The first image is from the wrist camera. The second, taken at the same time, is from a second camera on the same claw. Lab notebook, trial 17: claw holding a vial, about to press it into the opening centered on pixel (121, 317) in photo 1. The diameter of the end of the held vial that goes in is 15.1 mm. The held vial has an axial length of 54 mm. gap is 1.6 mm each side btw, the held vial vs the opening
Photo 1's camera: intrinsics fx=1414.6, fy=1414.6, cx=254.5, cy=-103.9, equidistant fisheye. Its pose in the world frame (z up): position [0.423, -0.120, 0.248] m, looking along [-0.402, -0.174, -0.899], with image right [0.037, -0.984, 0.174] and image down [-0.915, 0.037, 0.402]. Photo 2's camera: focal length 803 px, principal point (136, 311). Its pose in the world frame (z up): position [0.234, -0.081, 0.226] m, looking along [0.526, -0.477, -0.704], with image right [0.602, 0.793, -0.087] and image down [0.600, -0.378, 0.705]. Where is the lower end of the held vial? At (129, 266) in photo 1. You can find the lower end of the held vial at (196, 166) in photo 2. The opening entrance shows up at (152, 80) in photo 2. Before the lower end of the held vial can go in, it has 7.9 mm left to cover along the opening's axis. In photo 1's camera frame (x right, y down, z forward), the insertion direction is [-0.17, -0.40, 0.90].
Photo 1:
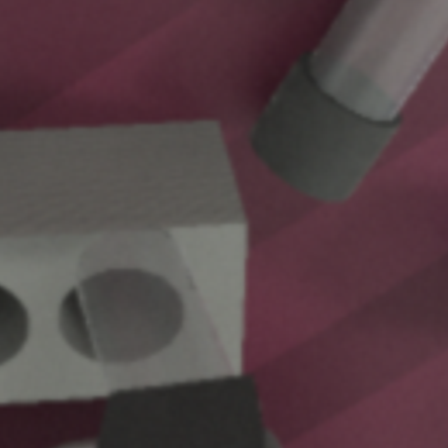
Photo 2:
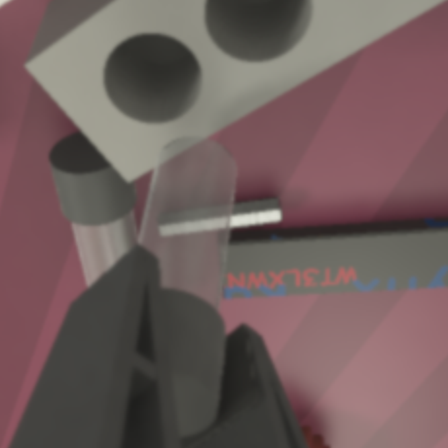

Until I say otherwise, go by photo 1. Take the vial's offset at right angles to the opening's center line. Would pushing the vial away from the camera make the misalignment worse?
No

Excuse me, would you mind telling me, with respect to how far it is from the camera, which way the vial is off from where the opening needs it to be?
Too near the camera

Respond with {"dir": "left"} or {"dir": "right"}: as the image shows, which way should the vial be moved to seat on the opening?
{"dir": "left"}
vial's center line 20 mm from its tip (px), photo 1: (163, 364)
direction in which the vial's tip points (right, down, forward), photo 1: [-0.28, -0.38, 0.88]
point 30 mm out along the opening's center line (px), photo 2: (138, 176)
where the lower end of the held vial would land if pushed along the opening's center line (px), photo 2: (198, 142)
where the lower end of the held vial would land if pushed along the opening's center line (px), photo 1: (123, 231)

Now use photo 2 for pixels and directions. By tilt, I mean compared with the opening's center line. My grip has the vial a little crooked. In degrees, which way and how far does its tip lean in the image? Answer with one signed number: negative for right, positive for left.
-4°

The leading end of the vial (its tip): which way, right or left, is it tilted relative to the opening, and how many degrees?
Right, 4°
